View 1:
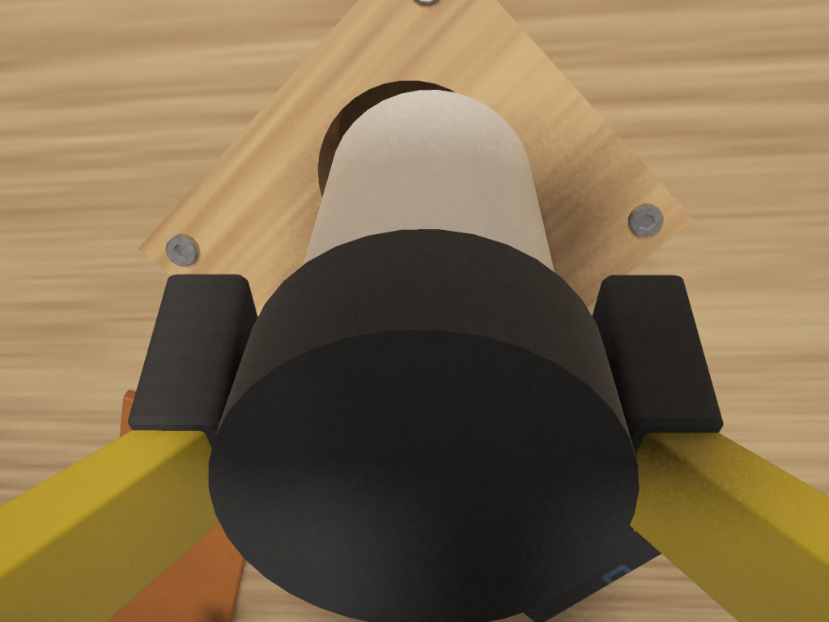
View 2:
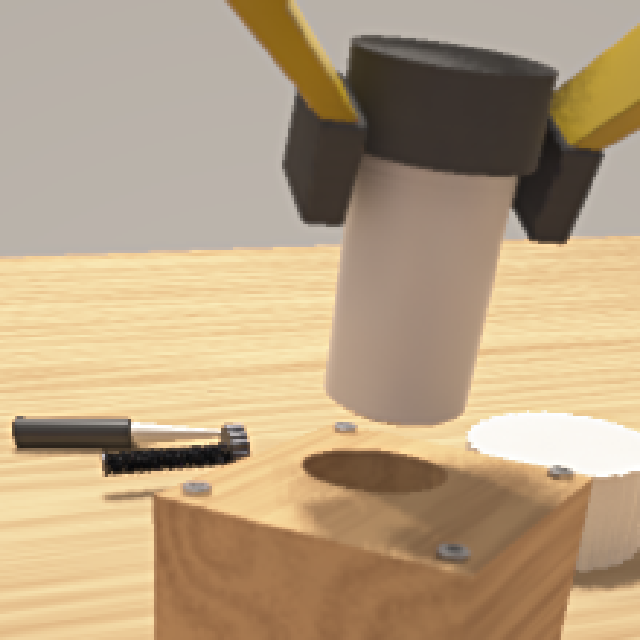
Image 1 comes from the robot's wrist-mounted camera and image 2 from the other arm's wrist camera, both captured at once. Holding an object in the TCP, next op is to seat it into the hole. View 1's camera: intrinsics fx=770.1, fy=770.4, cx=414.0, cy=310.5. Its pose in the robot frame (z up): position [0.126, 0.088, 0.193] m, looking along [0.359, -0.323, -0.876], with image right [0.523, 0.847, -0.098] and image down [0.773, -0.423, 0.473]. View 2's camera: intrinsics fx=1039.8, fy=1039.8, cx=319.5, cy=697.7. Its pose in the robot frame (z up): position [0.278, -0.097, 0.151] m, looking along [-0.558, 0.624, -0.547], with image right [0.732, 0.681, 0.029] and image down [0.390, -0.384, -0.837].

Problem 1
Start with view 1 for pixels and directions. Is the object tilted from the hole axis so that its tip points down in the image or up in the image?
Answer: up
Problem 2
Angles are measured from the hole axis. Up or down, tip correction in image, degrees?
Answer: Down 10°
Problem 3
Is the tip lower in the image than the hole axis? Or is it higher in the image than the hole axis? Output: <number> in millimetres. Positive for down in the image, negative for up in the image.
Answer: -2.2
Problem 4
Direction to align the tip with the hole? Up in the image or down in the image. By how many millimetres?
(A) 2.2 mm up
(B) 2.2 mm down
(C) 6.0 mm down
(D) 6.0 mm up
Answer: B
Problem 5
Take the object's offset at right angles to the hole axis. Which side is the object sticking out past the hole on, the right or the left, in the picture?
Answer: right
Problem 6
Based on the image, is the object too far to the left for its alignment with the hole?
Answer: No
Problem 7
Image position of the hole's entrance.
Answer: [410, 176]
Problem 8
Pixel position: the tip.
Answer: [430, 185]
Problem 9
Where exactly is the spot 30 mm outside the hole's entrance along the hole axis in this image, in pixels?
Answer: [399, 239]
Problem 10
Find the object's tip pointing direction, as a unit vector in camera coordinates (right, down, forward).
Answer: [0.03, -0.57, 0.82]
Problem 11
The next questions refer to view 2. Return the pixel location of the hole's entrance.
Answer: [374, 469]
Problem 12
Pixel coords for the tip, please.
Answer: [394, 399]
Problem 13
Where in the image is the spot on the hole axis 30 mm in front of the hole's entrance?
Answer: [390, 310]
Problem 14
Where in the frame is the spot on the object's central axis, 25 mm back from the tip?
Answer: [417, 266]
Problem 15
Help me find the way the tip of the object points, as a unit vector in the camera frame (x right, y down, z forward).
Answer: [-0.12, 0.78, 0.61]
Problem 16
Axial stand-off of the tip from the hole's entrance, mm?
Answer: 13.3 mm
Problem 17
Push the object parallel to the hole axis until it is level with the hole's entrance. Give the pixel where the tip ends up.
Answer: [387, 466]
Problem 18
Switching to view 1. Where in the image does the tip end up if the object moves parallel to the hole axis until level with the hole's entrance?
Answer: [432, 162]
